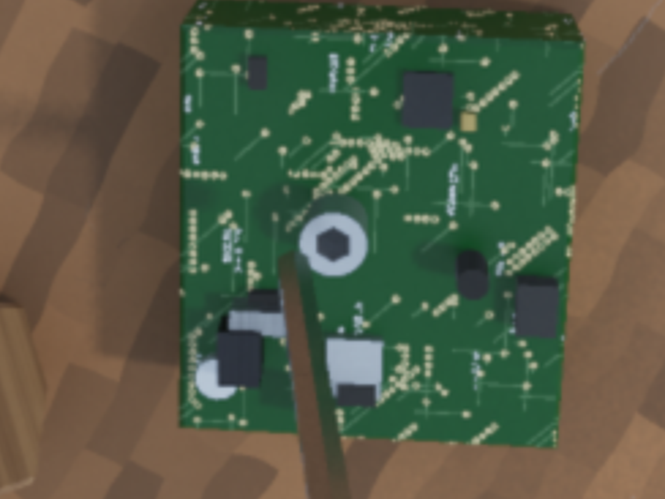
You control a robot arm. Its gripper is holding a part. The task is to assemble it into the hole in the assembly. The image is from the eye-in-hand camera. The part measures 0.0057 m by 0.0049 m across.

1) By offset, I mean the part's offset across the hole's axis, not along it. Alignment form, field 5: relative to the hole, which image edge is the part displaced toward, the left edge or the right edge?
Left edge

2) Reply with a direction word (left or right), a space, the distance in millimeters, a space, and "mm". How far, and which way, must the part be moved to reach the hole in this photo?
right 5.9 mm

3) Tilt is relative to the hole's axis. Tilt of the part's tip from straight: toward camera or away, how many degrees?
Toward, 5°

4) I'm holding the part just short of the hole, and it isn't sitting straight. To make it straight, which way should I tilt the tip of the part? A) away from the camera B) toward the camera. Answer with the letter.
A

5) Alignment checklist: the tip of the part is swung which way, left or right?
left

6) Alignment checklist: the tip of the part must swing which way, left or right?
right

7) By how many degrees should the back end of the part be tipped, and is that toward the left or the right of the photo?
12°, toward the left.
